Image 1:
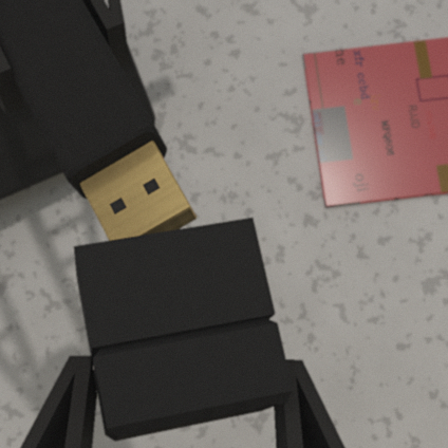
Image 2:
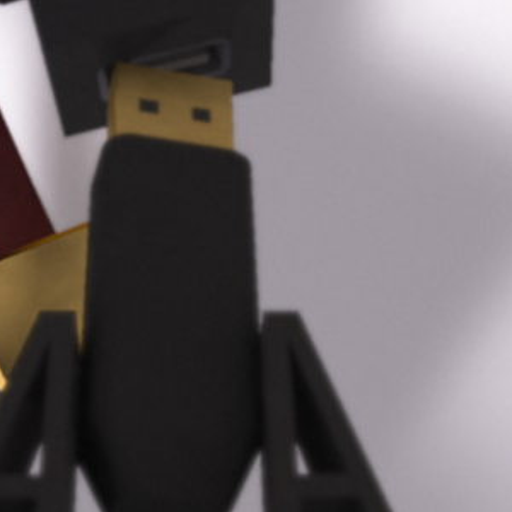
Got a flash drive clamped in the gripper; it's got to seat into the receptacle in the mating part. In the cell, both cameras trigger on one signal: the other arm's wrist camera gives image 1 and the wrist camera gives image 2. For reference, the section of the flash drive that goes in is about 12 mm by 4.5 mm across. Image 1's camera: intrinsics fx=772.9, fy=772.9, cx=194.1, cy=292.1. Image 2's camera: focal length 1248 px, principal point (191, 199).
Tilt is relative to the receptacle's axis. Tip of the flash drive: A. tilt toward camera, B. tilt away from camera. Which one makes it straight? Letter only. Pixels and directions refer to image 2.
A
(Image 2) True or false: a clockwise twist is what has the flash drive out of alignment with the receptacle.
True
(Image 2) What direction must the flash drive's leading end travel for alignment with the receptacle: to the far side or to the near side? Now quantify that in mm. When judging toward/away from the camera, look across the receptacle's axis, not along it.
near side, 0.1 mm
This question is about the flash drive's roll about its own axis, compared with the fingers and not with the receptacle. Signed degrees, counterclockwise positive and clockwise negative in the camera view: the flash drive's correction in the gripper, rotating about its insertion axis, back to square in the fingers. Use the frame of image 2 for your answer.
13°
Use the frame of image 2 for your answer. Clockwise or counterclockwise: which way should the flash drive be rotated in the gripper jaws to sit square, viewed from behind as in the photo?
Counterclockwise
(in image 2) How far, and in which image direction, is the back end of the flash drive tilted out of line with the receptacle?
13° to the left
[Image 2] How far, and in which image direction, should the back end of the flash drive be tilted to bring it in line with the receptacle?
13° to the right
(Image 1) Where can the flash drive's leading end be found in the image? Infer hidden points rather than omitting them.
(157, 235)
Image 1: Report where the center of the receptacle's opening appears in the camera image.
(159, 249)
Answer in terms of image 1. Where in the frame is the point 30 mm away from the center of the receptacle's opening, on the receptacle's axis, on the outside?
(119, 52)
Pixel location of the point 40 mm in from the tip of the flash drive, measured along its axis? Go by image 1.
(43, 26)
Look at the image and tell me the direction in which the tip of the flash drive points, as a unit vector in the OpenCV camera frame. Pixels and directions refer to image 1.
[0.45, 0.83, -0.33]
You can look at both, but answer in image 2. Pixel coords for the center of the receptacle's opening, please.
(165, 69)
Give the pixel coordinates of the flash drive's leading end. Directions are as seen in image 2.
(170, 85)
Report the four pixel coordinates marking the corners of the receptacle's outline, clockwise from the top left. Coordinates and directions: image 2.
(104, 70), (222, 41), (222, 69), (109, 97)
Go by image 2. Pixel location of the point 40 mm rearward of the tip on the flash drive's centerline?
(169, 432)
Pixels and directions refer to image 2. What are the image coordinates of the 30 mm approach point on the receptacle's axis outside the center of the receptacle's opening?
(248, 327)
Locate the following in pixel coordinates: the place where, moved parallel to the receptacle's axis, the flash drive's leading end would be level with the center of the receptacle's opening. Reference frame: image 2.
(165, 70)
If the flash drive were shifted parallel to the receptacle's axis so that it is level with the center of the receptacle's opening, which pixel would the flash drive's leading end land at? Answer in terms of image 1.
(159, 248)
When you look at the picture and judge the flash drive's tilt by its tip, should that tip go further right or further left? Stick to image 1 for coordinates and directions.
The tip should go further left.
